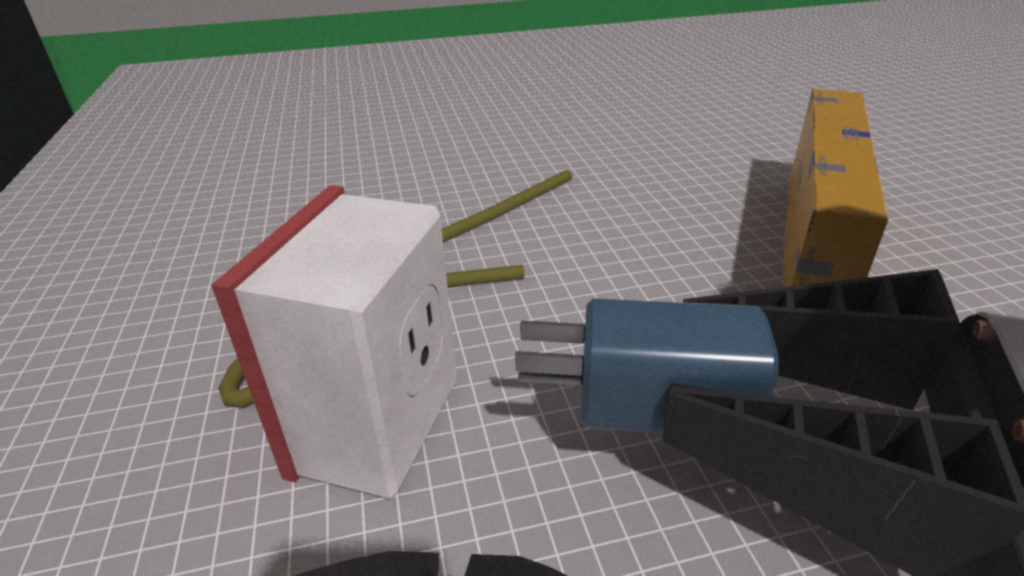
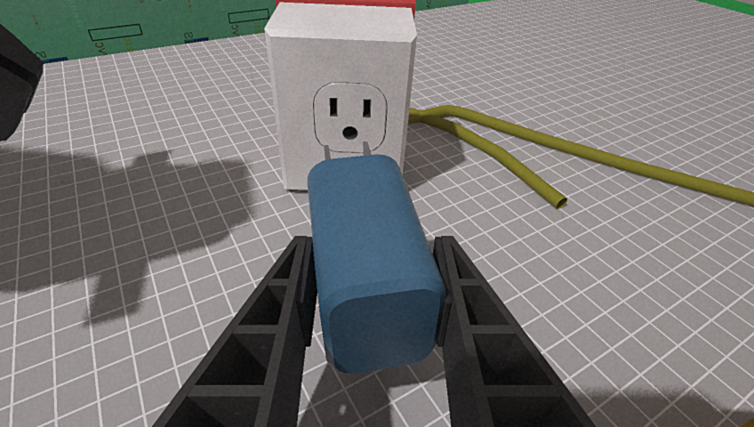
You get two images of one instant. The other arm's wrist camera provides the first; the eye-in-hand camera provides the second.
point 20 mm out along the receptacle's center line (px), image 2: (347, 148)
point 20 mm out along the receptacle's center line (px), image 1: (486, 352)
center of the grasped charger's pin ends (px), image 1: (518, 358)
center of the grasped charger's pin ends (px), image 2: (346, 163)
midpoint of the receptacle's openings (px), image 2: (350, 119)
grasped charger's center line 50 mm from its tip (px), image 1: (698, 369)
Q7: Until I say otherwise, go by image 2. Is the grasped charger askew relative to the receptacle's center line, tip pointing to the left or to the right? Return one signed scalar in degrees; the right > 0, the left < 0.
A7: -10.0
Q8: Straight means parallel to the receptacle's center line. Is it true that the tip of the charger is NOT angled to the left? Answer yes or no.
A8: no
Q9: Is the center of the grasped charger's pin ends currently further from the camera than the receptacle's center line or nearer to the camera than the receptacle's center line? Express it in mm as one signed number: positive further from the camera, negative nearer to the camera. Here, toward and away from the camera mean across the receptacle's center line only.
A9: 0.1
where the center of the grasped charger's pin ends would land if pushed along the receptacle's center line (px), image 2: (350, 120)
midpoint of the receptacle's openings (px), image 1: (422, 340)
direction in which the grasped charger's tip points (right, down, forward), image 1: [-0.99, -0.05, 0.11]
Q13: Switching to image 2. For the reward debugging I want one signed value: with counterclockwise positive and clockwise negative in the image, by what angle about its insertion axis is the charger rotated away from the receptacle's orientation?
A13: 2.3°
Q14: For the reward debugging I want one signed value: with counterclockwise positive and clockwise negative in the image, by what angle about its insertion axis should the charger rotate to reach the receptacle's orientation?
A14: -2.3°
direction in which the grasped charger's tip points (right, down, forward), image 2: [-0.17, -0.64, 0.75]
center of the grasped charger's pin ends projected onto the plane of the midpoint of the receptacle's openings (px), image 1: (422, 340)
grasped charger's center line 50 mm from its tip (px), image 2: (372, 278)
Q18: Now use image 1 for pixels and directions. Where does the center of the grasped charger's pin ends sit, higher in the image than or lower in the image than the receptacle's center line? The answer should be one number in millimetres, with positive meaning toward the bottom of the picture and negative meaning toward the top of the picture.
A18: 0.1
